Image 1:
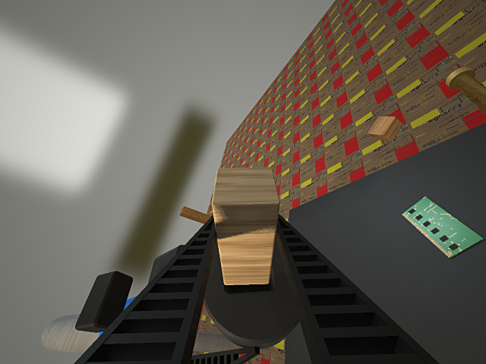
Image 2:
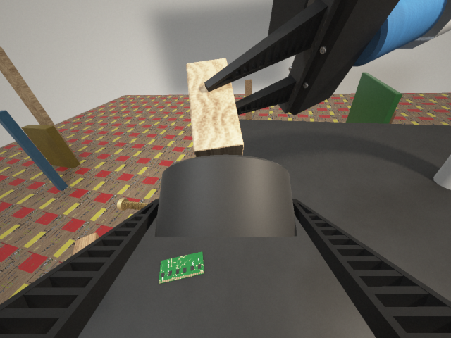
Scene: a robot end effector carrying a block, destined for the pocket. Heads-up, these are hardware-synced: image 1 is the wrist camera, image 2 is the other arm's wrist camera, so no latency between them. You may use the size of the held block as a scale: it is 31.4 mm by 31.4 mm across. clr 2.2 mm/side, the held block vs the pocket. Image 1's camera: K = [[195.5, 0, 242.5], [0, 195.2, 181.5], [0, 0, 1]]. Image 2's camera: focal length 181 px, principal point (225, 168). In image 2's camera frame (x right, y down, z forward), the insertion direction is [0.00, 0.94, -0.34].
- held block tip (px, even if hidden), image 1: (246, 263)
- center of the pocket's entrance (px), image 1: (248, 266)
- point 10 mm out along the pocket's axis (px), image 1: (248, 261)
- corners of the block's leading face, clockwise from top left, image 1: (226, 246), (264, 245), (269, 283), (224, 284)
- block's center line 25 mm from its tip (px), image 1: (245, 243)
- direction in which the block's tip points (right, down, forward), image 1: [0.02, 0.80, 0.60]
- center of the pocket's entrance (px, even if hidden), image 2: (217, 176)
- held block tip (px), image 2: (220, 158)
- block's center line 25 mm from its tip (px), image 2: (215, 127)
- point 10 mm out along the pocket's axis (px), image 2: (217, 162)
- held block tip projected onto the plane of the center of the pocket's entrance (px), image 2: (220, 175)
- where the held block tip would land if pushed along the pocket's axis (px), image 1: (246, 269)
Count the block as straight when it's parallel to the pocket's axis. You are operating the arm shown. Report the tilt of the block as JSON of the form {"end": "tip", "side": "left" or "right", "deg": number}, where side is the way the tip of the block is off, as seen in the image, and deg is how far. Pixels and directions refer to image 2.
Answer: {"end": "tip", "side": "right", "deg": 8}
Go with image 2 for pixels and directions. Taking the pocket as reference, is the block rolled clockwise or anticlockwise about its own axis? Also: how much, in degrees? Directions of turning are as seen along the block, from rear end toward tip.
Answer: 2 deg clockwise
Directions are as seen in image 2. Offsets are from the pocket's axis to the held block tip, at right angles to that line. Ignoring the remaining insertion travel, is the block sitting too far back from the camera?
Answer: No.
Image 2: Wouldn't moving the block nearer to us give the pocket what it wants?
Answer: No
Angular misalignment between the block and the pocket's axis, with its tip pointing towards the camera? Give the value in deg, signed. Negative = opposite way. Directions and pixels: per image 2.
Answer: 1
